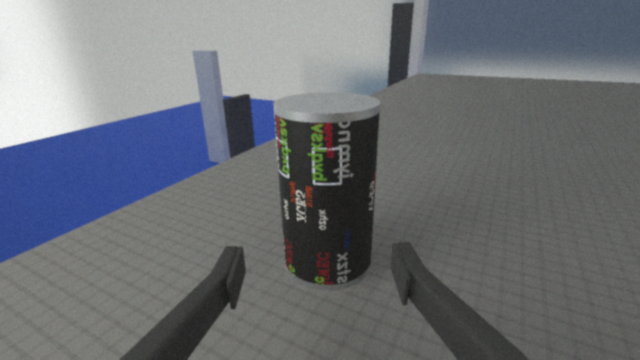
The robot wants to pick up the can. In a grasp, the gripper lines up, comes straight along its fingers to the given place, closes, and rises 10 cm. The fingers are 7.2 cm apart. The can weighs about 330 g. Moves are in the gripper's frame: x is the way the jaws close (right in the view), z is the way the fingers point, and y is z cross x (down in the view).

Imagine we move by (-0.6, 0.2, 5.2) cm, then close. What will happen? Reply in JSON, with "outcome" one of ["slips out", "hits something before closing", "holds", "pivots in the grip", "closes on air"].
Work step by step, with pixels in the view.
Open fingertips: (251, 209) and (364, 207)
Their height above the table: 5.9 cm
Way in: clear.
The fingers overlap it by 0.9 cm from their tips.
They meet a corner or a slope.
That's too steep for friction to hold.
Answer: {"outcome": "slips out"}
